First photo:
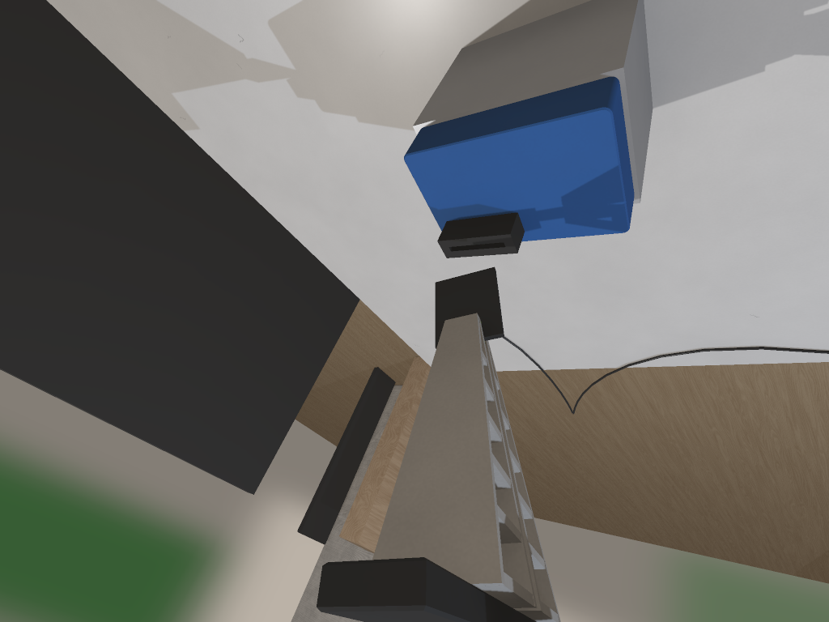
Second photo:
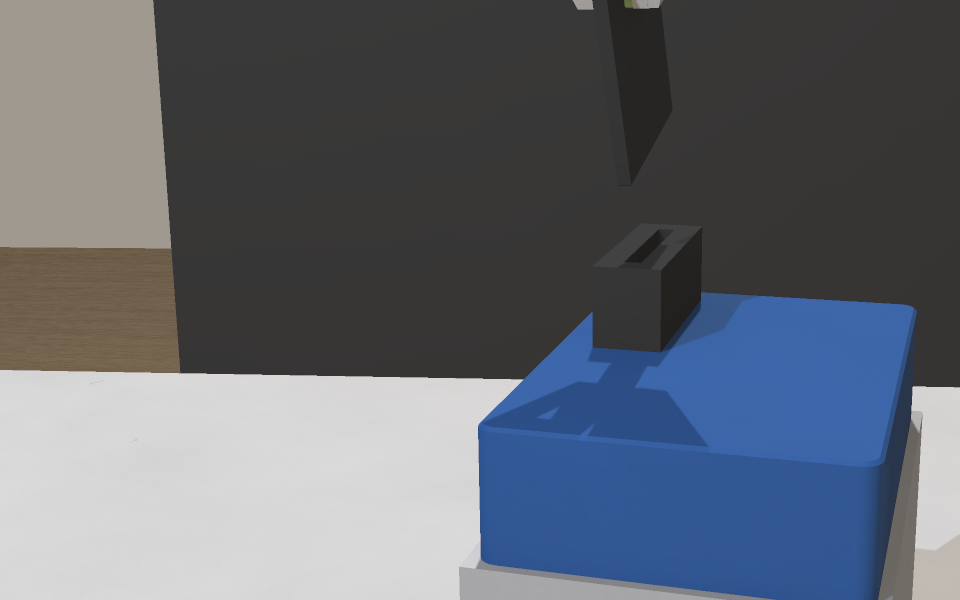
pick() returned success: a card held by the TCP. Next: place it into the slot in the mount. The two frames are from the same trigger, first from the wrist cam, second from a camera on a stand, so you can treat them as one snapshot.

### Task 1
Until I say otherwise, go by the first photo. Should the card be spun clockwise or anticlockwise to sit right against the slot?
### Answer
anticlockwise
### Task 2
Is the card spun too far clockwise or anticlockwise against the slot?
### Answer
clockwise
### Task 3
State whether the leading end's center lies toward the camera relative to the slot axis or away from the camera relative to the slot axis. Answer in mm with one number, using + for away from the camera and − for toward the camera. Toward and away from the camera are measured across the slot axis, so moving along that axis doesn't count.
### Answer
1
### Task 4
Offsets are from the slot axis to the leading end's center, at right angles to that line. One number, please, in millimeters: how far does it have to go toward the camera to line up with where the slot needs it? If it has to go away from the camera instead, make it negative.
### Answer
+1 mm
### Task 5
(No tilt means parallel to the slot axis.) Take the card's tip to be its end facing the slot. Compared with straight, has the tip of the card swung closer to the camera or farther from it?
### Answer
farther
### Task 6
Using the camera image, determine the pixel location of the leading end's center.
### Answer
[465, 276]
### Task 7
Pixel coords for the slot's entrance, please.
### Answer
[476, 247]
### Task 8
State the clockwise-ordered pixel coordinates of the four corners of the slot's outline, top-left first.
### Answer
[448, 247], [503, 242], [505, 247], [450, 251]
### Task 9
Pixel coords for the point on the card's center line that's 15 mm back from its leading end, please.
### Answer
[466, 305]
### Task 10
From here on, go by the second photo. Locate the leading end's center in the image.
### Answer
[646, 147]
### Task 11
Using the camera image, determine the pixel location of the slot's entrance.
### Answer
[650, 245]
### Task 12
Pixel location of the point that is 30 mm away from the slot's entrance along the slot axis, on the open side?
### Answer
[652, 48]
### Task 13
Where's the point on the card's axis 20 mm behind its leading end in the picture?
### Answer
[631, 25]
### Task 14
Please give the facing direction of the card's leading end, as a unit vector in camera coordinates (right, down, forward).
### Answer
[0.17, 0.83, 0.53]
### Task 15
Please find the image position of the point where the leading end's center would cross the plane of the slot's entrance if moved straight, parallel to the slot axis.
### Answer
[645, 244]
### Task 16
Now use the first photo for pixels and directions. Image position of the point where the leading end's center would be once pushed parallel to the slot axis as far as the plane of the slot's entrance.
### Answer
[475, 248]
